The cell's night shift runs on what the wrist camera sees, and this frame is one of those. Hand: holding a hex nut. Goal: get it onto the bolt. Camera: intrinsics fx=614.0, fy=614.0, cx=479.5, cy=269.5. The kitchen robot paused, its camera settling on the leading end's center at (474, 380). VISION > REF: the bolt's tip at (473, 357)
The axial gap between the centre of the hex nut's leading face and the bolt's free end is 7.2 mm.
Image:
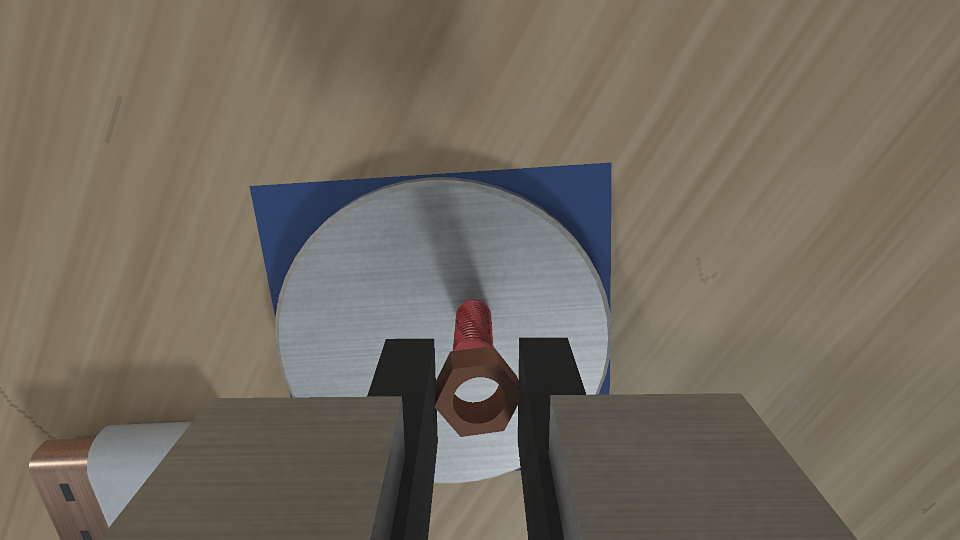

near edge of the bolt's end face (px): (473, 339)
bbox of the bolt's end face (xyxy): [453, 339, 493, 375]
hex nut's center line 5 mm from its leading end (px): (479, 400)
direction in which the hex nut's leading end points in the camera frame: [-0.11, -0.32, 0.94]
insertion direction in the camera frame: [-0.01, -0.34, 0.94]
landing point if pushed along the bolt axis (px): (475, 354)
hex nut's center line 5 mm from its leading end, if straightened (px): (474, 401)

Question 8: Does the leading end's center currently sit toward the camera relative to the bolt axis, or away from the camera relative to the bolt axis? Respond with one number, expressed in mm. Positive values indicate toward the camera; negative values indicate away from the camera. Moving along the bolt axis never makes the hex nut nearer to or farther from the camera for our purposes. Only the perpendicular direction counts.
0.5

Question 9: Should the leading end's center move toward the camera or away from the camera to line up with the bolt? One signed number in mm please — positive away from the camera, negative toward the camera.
0.5

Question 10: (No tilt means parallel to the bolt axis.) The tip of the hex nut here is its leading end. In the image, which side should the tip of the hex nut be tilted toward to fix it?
Right
